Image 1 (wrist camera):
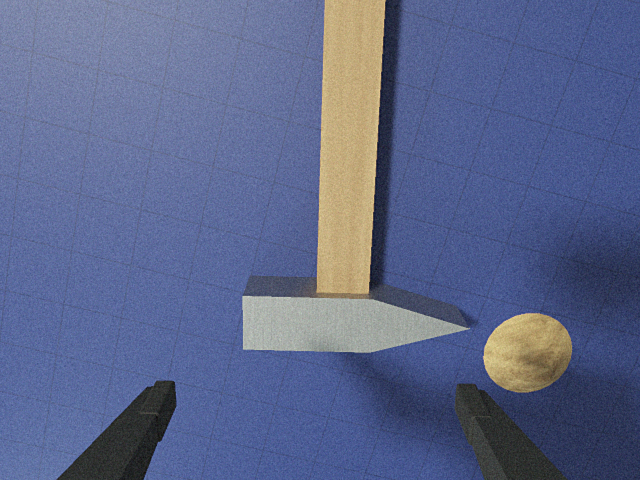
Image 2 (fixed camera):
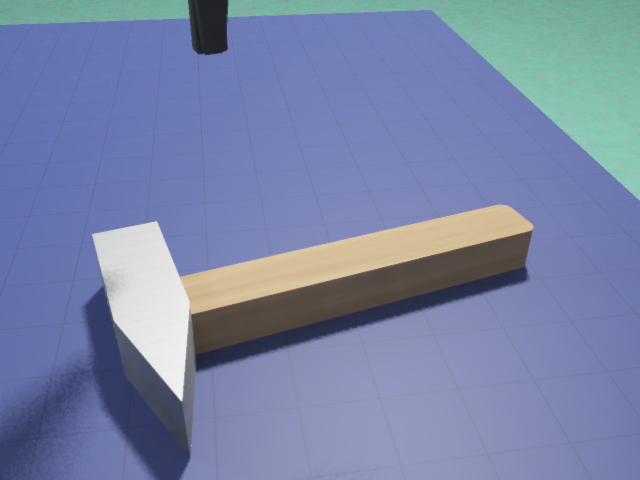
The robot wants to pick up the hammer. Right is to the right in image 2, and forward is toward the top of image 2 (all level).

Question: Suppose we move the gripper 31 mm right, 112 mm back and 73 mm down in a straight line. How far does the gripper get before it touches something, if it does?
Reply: All the way
